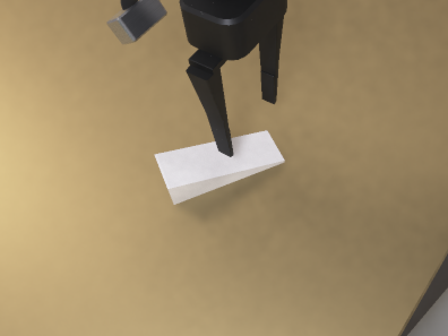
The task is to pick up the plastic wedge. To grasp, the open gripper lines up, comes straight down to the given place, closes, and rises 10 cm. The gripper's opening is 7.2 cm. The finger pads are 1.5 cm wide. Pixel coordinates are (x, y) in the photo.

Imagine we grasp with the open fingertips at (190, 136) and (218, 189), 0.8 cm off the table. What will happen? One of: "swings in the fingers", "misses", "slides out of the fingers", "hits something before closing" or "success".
success
